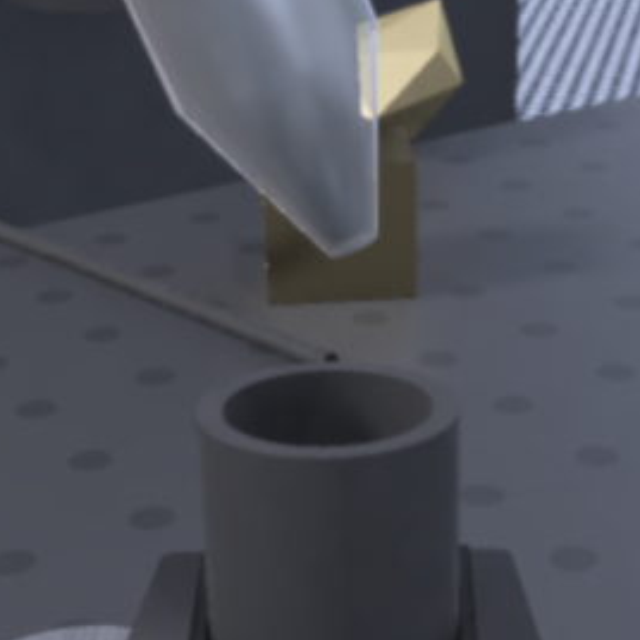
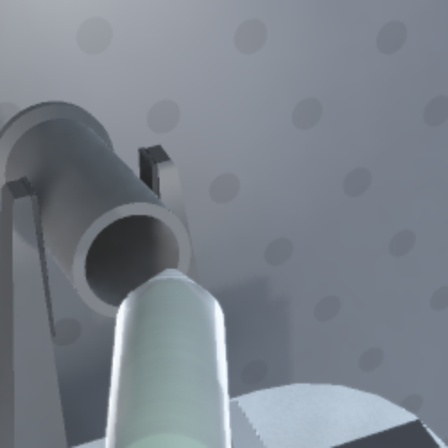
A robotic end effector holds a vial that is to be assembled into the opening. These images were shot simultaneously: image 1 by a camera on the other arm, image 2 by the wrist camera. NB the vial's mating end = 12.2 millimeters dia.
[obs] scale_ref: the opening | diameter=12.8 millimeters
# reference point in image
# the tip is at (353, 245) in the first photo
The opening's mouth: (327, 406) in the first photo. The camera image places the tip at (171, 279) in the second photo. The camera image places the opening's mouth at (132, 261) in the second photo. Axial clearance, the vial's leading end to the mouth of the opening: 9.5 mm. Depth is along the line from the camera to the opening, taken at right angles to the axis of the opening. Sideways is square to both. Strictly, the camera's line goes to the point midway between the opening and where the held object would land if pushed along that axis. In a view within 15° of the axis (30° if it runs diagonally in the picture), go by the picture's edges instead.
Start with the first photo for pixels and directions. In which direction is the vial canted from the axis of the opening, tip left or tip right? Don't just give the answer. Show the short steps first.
Tip at (353, 245)
10 mm back along its center line: (283, 83)
If it were straight, that would be at (349, 69)
The difference has a component of 66.2 px left
At about 17.93 px/mm, that's 66.2 / 17.93 = 3.7 mm
Its back end leans asin(3.7 / 10) = 22° that way, so its tip points right
=> Right
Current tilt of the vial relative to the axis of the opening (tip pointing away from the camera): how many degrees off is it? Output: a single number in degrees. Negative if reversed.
-1
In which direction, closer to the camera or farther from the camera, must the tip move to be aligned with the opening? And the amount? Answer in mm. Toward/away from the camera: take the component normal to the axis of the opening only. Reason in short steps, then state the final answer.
The first photo: tip at (353, 245), opening at (327, 406)
The second photo: tip at (171, 279), opening at (132, 261)
Let g be the gap along the axis, d the offset away from the first photo's camera, and s the offset to the right in the first photo
s ≈ 1.7 mm
In the first photo it looks 9.3 mm out along the axis: 0.93 g + 0.36 d = 9.3
In the second photo it looks 4.6 mm out along the axis: 0.52 g - 0.76 d + 0.38 s = 4.6
Solving: g = 9.5 mm, d = 1.3 mm
=> Closer, 1.3 mm
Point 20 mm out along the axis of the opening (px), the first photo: (317, 64)
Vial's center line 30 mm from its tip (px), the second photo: (168, 421)
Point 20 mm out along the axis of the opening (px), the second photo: (191, 333)
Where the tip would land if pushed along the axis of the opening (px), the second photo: (143, 248)
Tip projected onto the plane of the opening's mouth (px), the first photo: (356, 397)
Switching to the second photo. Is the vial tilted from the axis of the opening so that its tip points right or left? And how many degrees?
Right, 19°
